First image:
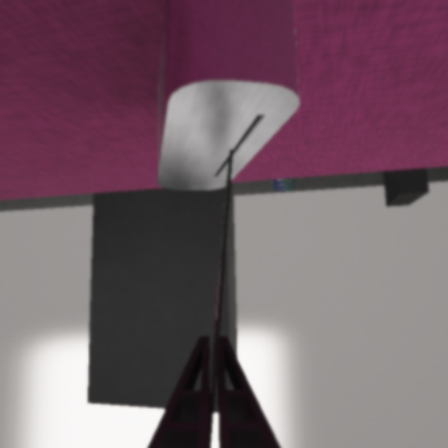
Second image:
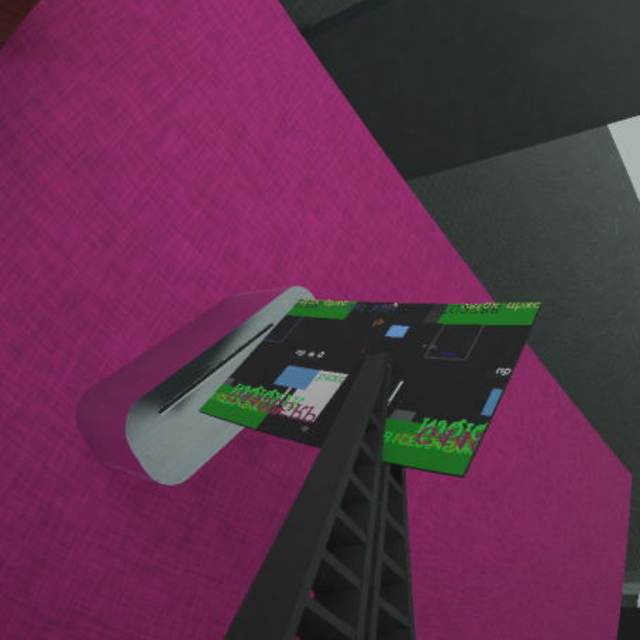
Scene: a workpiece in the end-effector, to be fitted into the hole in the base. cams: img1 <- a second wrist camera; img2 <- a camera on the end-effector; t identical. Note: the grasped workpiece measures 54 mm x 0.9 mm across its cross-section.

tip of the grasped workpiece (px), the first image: [227, 183]
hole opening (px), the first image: [233, 153]
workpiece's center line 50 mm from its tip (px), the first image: [214, 347]
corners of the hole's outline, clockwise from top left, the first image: [257, 117], [262, 117], [218, 175], [215, 175]
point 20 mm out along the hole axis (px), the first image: [235, 218]
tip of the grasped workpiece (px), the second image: [252, 352]
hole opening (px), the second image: [220, 365]
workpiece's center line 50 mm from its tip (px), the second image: [379, 370]
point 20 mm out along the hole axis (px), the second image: [262, 366]
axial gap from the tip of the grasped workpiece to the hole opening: 7 mm
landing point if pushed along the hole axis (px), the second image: [238, 352]
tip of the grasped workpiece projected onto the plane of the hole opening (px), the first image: [226, 161]
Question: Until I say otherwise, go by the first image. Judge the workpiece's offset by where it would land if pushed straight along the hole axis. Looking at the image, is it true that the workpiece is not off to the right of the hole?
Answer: Yes
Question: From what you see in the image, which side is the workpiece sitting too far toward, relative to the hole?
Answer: The left
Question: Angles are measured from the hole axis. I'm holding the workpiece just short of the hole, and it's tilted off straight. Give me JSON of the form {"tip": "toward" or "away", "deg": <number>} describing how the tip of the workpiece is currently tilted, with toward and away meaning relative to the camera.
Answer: {"tip": "away", "deg": 5}
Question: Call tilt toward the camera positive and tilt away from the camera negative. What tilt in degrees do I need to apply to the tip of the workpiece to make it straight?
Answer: +5°
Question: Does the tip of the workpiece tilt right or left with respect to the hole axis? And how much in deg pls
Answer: right, 5°
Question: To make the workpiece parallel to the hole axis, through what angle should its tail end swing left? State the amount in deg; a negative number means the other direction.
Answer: -5
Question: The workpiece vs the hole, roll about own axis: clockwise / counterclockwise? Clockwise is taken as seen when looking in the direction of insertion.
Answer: counterclockwise
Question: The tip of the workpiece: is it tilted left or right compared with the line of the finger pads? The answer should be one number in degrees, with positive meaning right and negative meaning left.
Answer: 5
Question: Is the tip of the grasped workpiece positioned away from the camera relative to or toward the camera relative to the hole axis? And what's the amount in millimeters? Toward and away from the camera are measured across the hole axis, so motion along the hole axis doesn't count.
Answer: away, 8 mm
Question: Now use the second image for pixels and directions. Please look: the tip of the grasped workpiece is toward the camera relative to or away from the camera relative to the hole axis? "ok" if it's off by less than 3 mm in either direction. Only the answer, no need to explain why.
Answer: away
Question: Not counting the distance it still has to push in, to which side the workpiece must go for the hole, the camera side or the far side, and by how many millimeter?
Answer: To the camera side, 7 mm.
